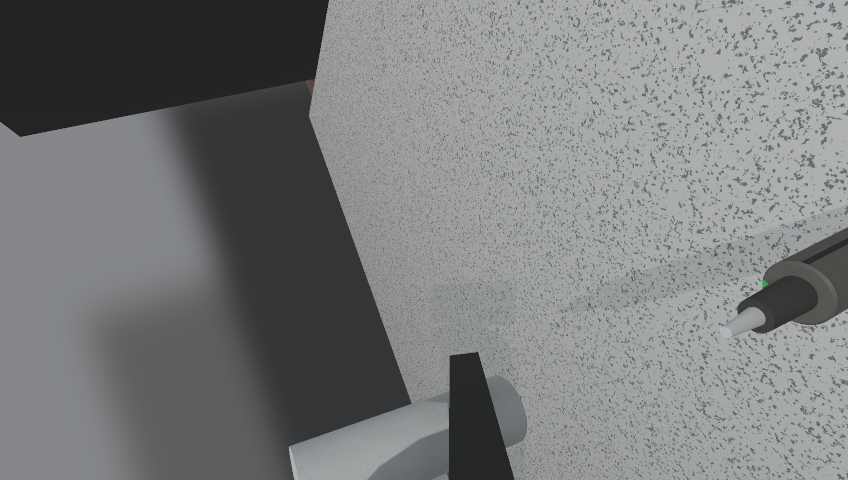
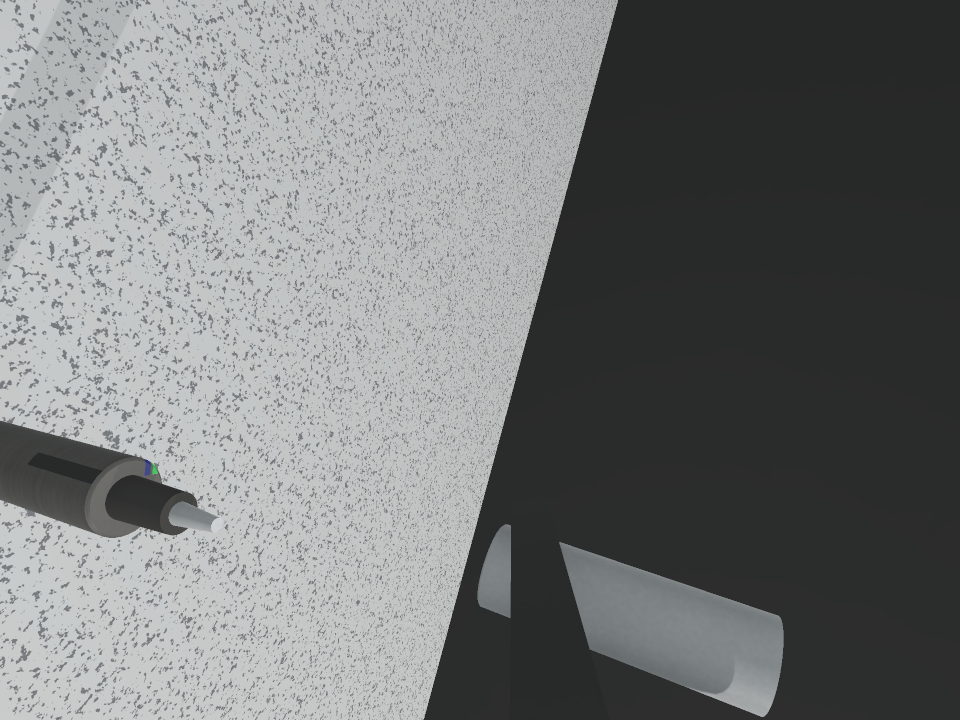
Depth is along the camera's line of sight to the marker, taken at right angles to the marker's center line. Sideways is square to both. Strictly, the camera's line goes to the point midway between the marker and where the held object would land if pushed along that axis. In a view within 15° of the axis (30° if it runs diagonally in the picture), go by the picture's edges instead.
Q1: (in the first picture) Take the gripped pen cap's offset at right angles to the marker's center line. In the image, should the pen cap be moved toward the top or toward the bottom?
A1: Bottom
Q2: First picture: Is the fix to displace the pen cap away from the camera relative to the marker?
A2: No
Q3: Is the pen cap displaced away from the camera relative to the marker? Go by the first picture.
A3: Yes
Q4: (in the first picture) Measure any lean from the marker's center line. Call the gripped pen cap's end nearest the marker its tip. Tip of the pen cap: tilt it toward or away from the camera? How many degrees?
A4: Toward, 6°
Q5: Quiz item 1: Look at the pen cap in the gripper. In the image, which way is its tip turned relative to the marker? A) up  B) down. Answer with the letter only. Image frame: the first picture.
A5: B
